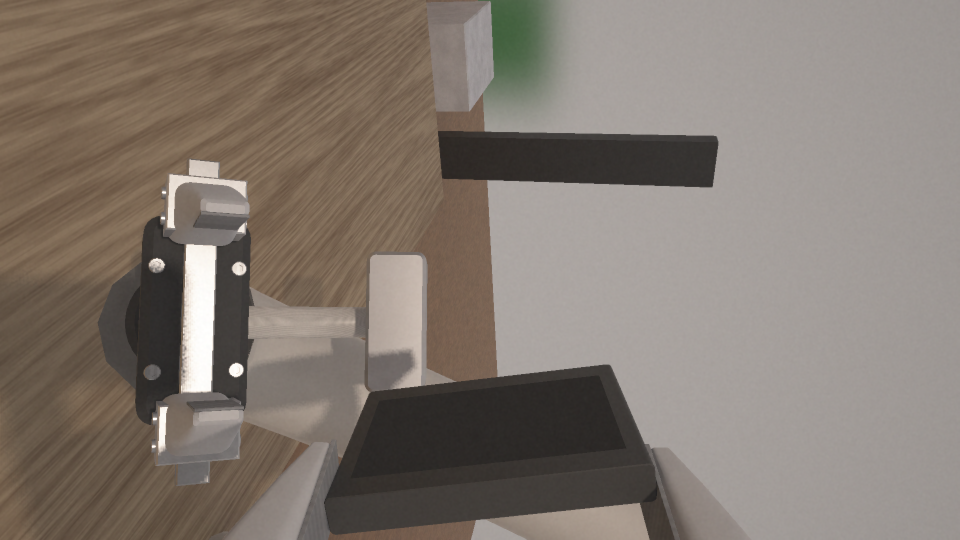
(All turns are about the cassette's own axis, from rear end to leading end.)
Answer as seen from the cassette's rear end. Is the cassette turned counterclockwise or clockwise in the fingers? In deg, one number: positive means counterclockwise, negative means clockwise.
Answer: +8
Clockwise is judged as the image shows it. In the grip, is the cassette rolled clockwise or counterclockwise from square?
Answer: Counterclockwise
